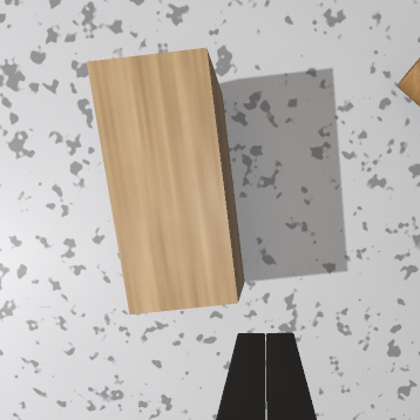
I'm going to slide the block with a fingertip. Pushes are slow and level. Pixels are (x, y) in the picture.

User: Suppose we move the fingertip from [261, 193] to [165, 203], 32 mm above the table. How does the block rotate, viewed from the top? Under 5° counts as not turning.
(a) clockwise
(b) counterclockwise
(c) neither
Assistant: a
